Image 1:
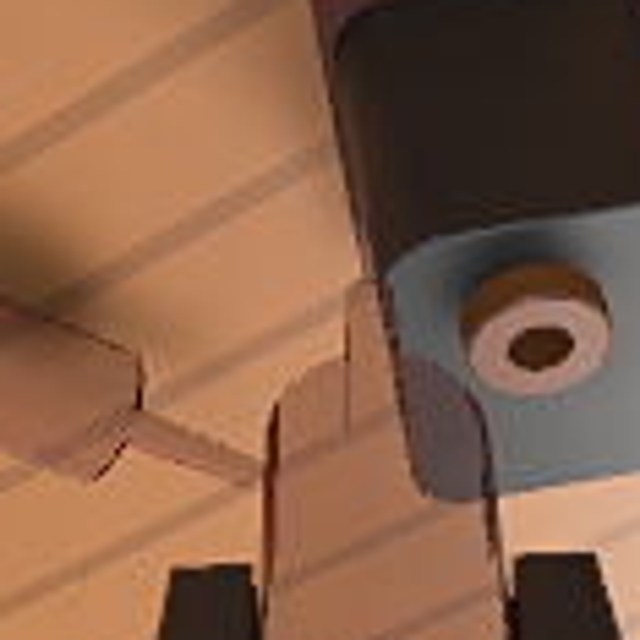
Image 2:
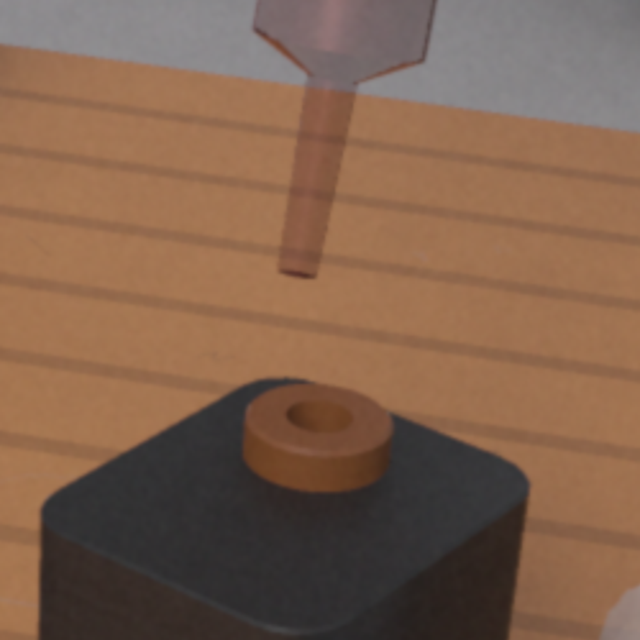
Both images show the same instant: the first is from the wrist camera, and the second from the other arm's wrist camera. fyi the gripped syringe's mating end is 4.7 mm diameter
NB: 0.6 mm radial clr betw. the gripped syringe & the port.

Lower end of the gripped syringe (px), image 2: (296, 274)
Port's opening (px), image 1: (540, 348)
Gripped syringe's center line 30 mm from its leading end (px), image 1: (379, 518)
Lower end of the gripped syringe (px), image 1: (369, 295)
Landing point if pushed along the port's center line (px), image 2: (293, 313)
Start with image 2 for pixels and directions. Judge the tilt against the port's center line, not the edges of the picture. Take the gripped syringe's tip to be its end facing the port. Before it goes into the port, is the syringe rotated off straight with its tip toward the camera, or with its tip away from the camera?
It's rotated with its tip toward the camera.
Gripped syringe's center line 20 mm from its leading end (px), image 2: (336, 58)
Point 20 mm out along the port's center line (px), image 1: (587, 530)
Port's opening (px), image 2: (319, 416)
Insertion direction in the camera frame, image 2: [-0.05, 0.82, 0.57]
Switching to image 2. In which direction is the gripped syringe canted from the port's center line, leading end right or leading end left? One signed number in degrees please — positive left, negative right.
6
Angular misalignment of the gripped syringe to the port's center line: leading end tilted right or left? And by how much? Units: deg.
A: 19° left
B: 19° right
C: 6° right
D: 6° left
D
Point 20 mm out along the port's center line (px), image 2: (338, 205)
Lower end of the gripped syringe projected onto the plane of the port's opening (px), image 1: (363, 260)
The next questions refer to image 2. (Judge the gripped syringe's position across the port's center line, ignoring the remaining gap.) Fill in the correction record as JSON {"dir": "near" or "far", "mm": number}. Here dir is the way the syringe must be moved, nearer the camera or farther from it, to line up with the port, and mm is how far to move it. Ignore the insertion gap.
{"dir": "near", "mm": 20}
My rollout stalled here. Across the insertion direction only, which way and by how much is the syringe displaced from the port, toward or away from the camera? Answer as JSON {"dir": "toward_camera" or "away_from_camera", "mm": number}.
{"dir": "away_from_camera", "mm": 20}
